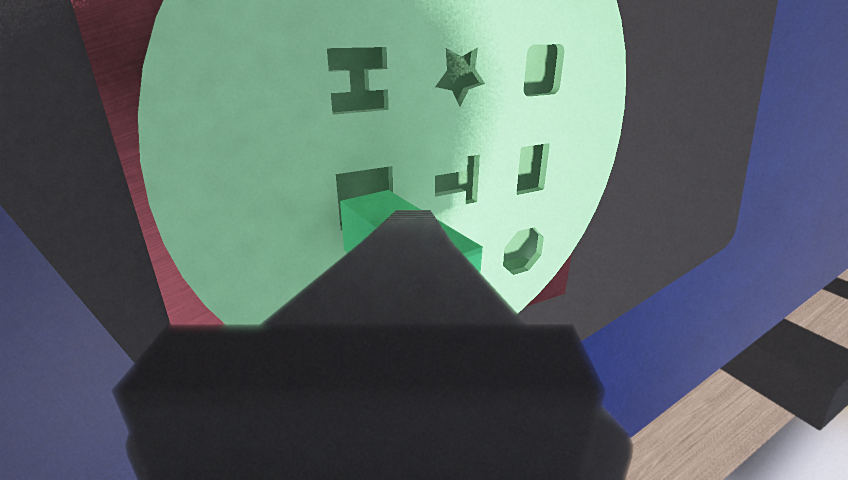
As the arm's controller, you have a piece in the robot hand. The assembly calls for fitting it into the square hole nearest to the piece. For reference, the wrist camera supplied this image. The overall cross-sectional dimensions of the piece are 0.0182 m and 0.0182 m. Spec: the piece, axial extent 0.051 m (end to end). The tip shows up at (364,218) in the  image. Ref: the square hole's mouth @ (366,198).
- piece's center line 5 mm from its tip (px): (371,224)
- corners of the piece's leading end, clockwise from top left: (341,202), (384,192), (385,233), (345,245)
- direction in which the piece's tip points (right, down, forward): [-0.57, -0.39, 0.72]
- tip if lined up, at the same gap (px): (372,203)
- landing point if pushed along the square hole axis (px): (359,213)
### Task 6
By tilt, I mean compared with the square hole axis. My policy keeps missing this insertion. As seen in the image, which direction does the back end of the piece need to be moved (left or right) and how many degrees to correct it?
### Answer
Left, 7 degrees
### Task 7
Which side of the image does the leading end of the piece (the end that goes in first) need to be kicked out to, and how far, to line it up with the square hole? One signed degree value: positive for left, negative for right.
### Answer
-7°
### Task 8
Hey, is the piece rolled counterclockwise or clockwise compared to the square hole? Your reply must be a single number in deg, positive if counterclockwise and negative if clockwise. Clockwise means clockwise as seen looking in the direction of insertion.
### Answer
0
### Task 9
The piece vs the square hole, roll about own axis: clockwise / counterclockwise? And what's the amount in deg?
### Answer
0 deg
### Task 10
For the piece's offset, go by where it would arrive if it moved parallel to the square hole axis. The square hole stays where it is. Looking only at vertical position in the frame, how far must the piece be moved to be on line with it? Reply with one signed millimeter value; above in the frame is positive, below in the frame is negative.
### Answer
+5 mm
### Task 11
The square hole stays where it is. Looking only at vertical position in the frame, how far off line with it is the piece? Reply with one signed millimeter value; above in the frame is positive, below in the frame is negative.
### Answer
-5 mm
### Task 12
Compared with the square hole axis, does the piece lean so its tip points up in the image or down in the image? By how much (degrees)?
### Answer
2 deg up
